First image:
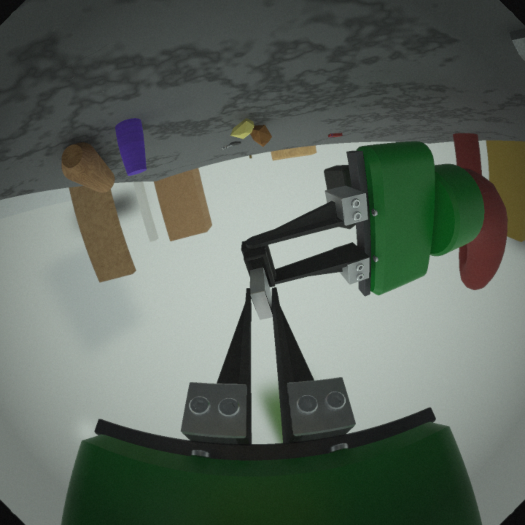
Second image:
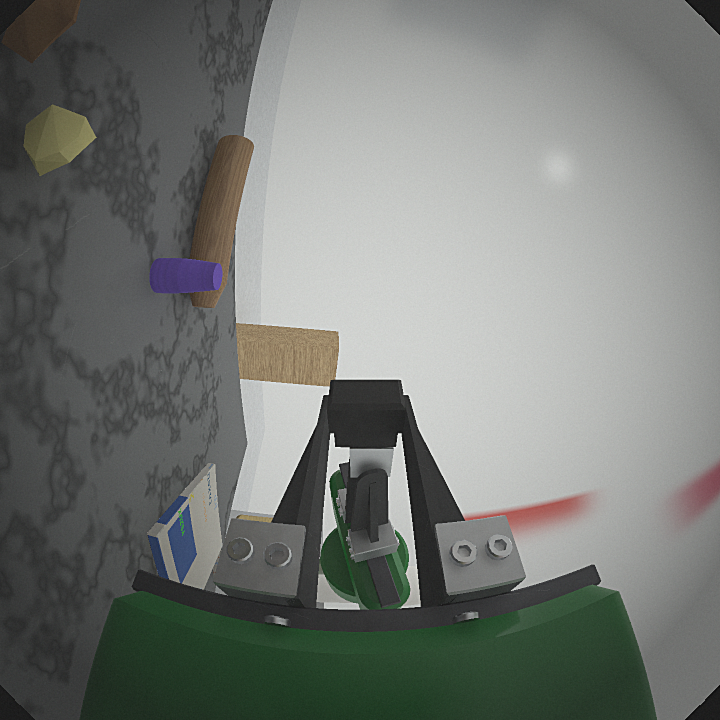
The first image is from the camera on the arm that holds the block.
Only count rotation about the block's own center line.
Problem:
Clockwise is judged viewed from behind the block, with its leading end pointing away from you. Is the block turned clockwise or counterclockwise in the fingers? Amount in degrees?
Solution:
15° counterclockwise
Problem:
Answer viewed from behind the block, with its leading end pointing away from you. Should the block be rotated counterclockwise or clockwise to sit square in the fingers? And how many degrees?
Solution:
15° clockwise
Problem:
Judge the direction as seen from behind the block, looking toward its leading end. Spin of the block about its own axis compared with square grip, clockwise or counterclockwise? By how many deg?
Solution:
15° counterclockwise
